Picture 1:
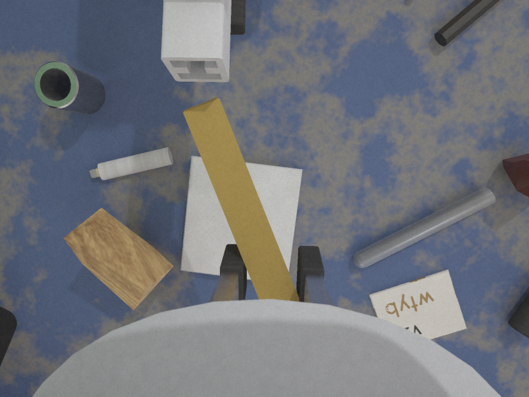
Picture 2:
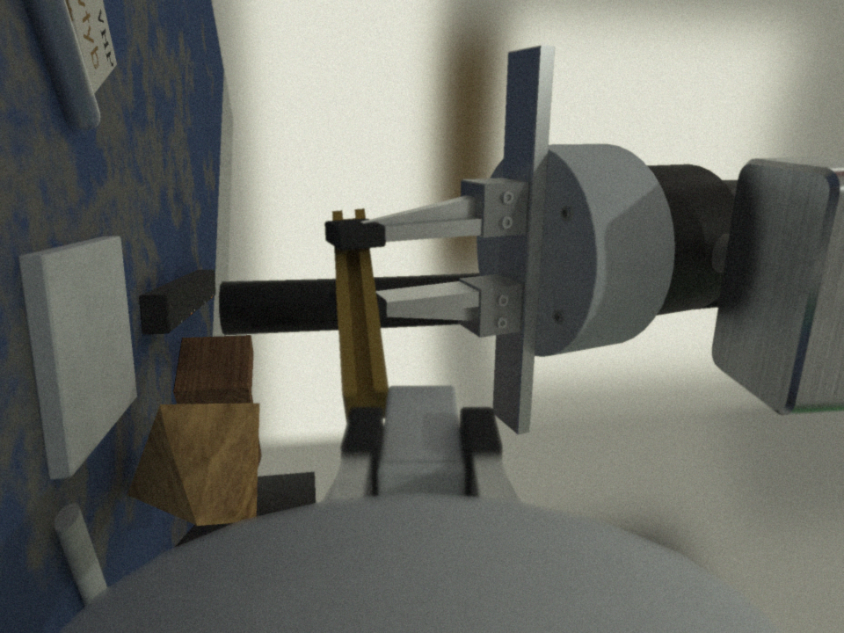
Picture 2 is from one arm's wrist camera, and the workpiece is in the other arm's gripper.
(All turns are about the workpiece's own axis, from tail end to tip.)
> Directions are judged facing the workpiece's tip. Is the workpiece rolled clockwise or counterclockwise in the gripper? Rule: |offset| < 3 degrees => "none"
Counterclockwise
